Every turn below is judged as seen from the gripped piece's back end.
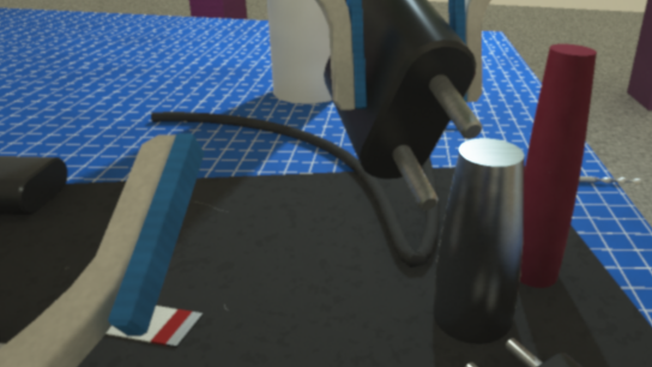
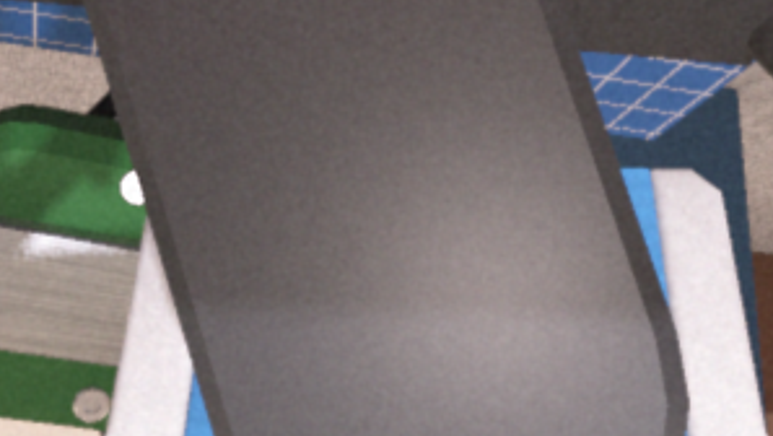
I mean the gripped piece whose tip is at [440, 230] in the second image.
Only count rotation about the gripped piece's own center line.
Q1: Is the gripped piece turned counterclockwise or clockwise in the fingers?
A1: counterclockwise
